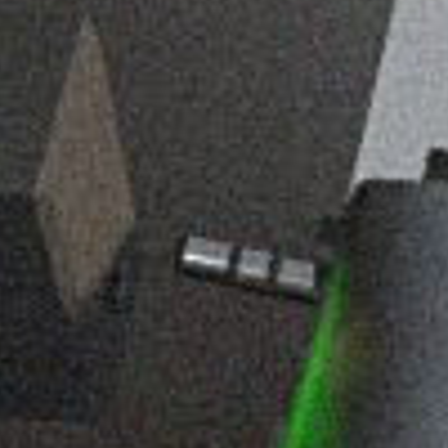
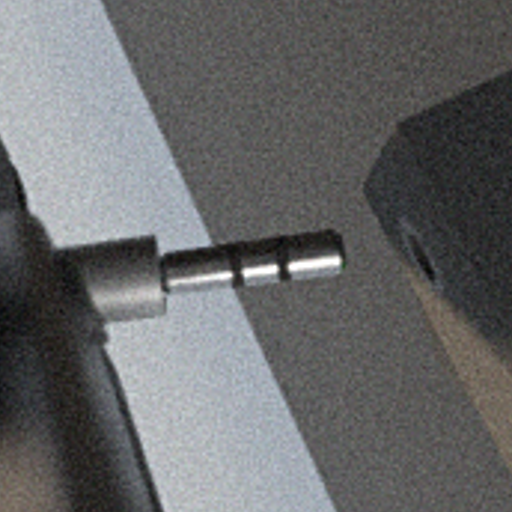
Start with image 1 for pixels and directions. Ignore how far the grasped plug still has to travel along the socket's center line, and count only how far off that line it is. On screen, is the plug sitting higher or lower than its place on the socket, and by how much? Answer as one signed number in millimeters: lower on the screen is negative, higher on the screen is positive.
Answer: +3 mm
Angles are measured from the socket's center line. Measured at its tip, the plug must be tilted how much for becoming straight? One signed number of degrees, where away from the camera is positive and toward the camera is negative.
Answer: +15.2°
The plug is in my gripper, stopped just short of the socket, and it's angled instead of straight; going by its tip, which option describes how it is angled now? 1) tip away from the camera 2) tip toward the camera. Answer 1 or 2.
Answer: 2
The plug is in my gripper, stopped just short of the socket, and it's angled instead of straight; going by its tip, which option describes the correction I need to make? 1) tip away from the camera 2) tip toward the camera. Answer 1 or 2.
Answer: 1
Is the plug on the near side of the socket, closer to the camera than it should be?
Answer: No
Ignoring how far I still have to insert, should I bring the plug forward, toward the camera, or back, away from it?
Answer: I should bring it forward.
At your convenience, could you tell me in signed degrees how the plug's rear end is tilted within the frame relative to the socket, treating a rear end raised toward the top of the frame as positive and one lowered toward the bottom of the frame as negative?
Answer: -9.0°
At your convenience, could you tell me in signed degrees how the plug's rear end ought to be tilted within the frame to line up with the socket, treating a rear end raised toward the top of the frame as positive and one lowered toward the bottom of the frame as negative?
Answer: +9.0°
